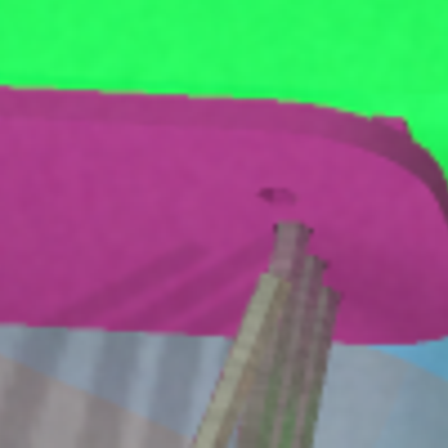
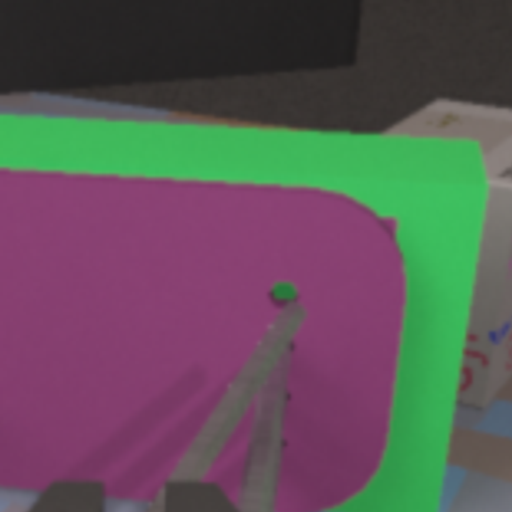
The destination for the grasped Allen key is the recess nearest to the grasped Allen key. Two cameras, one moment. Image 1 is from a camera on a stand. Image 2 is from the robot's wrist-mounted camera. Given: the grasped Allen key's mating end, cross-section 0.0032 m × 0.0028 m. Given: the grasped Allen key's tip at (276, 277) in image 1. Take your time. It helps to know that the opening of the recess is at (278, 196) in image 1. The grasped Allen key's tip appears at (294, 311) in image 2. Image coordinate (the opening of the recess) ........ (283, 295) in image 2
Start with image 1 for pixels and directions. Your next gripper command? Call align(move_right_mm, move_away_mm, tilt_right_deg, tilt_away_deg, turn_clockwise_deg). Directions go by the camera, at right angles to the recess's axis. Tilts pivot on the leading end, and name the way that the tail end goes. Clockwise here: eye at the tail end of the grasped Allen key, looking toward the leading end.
align(-1.3, 1.9, 11, -10, 1)
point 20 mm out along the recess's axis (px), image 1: (238, 399)
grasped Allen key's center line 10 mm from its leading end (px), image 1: (235, 380)
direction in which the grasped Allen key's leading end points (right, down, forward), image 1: [0.31, -0.85, 0.42]
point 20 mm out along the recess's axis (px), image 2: (272, 359)
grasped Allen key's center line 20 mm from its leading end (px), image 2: (240, 394)
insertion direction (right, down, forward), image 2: [0.19, -0.48, 0.86]
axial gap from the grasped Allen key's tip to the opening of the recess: 8.7 mm
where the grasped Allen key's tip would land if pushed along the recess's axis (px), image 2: (298, 285)
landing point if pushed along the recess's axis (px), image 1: (293, 190)

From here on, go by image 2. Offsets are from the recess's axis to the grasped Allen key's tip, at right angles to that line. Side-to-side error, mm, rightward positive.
1.6 mm

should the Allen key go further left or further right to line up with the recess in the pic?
further left
